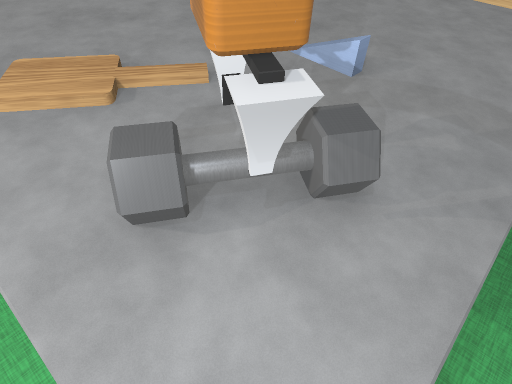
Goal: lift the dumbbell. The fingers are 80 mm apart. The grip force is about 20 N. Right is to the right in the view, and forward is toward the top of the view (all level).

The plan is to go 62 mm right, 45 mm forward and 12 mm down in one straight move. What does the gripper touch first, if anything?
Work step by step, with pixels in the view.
Path of the gripper's tip: (244, 133) to (319, 115)
Height above the table: 63 mm to 51 mm
After 53 mm, a finger hits the dumbbell at (326, 149).
Answer: The dumbbell
